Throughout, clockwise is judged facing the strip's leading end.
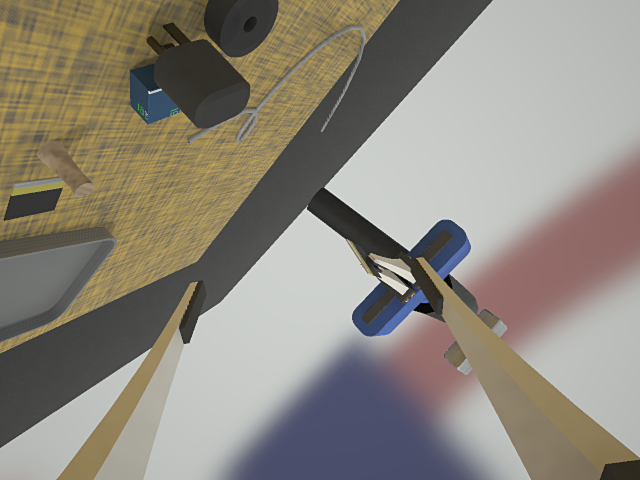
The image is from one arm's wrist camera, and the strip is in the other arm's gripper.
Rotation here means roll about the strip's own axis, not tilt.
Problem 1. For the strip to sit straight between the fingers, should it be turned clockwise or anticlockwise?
anticlockwise
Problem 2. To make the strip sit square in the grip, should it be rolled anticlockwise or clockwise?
anticlockwise
